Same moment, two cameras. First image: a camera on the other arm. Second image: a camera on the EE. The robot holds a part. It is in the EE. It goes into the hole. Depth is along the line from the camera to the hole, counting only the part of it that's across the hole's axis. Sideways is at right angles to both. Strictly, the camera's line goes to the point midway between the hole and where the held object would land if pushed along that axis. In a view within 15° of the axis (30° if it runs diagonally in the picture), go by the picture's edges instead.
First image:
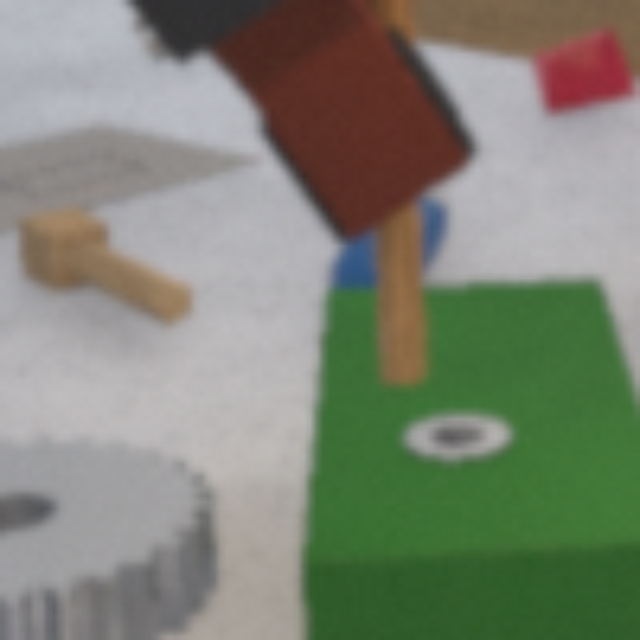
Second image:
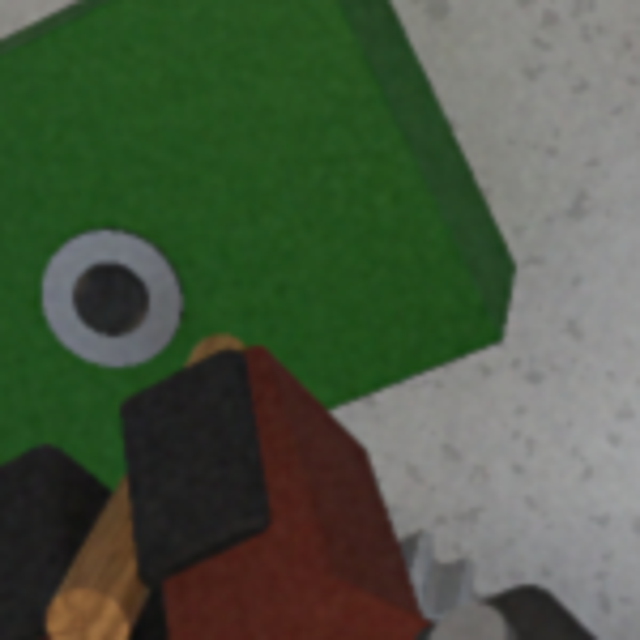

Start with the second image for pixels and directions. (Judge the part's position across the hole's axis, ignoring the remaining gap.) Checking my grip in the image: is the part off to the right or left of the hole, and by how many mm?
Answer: Right, 10.6 mm
